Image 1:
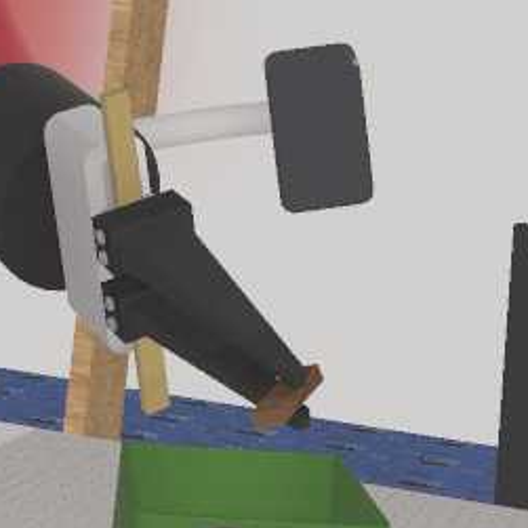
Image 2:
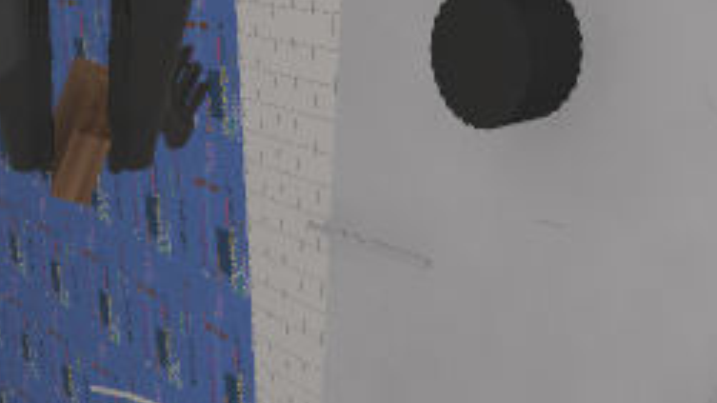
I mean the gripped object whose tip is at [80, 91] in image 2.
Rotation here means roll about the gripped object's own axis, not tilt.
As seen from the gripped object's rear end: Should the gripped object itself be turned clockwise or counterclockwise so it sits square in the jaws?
Counterclockwise

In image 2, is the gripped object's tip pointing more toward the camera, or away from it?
Away

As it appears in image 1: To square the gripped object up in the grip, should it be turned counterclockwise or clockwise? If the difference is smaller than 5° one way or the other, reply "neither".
Clockwise

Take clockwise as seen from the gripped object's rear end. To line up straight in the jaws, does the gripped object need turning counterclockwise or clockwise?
Counterclockwise
